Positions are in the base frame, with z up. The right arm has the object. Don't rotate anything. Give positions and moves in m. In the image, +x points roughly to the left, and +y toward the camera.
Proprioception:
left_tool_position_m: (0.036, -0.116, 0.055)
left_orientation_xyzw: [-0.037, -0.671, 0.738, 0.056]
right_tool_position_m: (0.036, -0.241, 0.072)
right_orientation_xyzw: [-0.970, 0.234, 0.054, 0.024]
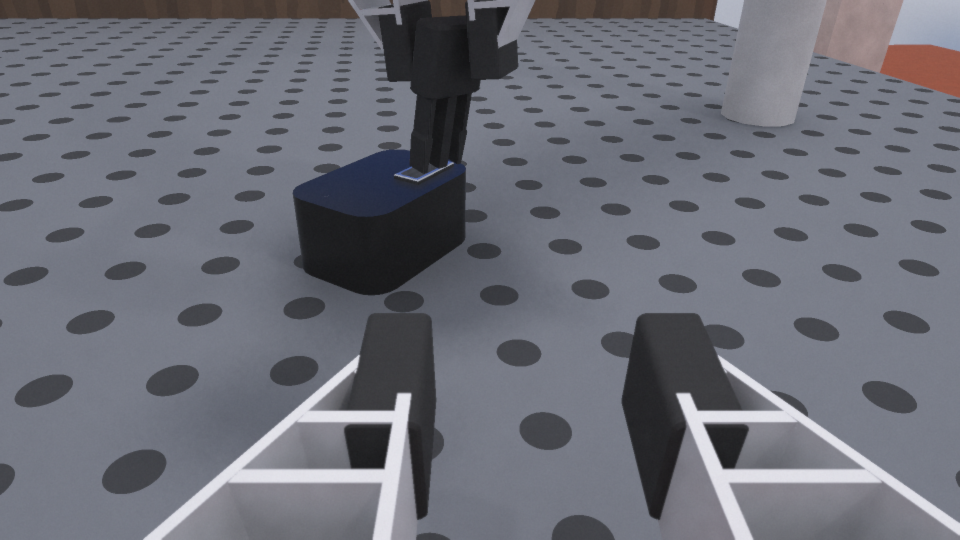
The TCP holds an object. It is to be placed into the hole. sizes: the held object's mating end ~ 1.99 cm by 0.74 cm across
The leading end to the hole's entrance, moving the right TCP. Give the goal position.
(0.039, -0.262, 0.063)
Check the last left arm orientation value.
[-0.037, -0.671, 0.738, 0.056]
